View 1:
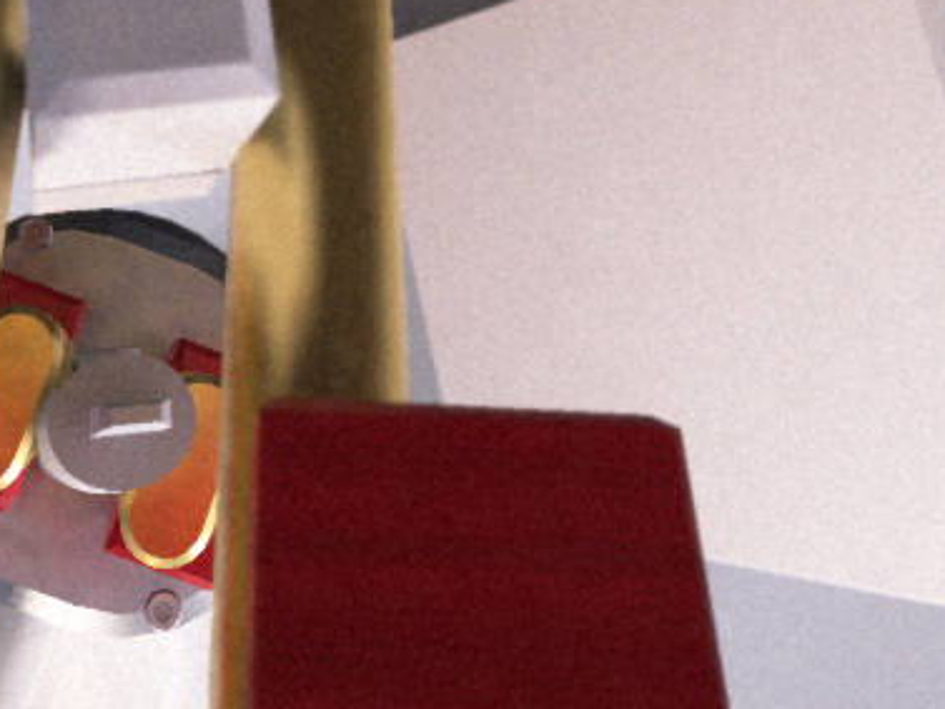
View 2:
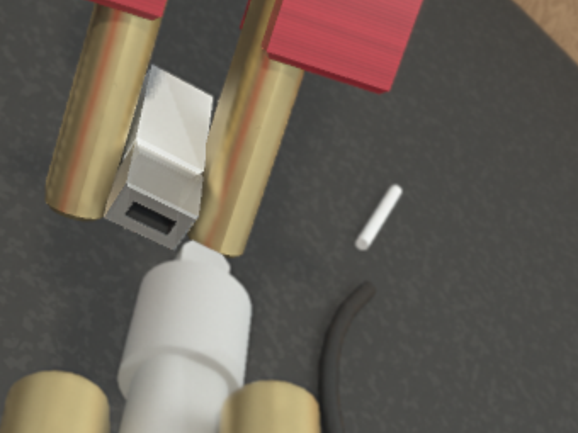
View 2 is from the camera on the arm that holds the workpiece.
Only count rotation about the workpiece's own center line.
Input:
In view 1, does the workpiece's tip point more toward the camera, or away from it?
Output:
Toward

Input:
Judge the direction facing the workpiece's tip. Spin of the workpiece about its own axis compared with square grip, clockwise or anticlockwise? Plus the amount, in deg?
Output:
25° anticlockwise

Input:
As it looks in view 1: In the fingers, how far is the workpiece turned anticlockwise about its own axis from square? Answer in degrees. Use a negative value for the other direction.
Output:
25
